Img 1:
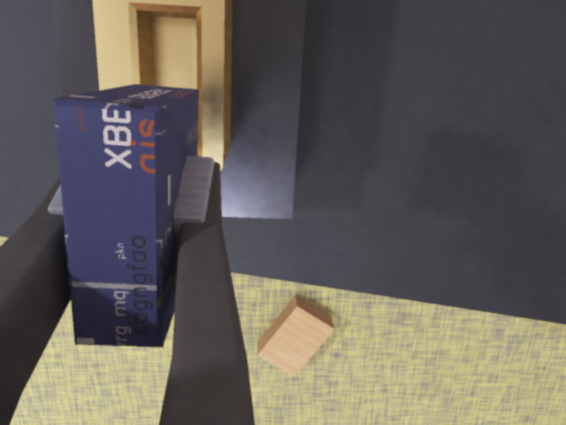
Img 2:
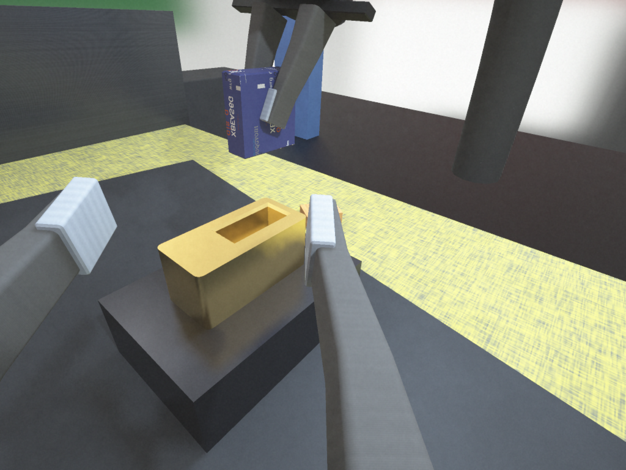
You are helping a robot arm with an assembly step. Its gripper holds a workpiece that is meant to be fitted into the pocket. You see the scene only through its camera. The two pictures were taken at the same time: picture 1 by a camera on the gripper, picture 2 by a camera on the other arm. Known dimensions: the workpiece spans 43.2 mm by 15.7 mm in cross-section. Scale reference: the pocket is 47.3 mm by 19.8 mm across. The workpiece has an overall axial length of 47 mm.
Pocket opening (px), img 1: (167, 85)
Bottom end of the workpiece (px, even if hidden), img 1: (168, 170)
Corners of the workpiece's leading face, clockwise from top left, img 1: (139, 87), (196, 92), (193, 243), (142, 240)
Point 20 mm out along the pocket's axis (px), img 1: (153, 88)
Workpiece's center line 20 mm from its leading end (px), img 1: (150, 191)
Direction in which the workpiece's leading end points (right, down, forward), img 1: [-0.06, -0.33, 0.94]
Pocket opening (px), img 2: (252, 220)
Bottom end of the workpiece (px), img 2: (263, 148)
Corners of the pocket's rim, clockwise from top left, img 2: (214, 229), (267, 204), (287, 213), (234, 241)
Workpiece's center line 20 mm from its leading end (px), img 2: (262, 117)
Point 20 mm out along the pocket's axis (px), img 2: (251, 194)
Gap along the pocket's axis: 4.3 cm
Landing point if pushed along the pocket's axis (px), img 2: (265, 206)
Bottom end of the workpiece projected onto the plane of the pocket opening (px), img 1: (192, 143)
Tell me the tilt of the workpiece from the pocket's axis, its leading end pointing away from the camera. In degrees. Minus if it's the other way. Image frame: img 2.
-1
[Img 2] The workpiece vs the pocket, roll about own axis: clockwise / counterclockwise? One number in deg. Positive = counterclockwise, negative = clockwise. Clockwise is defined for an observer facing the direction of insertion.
-2
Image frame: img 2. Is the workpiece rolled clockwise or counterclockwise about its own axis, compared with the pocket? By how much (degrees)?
2° clockwise
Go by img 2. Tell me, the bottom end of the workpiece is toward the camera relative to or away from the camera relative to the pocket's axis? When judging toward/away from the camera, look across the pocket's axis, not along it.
Away
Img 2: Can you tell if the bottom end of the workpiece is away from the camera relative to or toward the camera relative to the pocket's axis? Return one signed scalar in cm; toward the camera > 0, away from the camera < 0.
-1.9
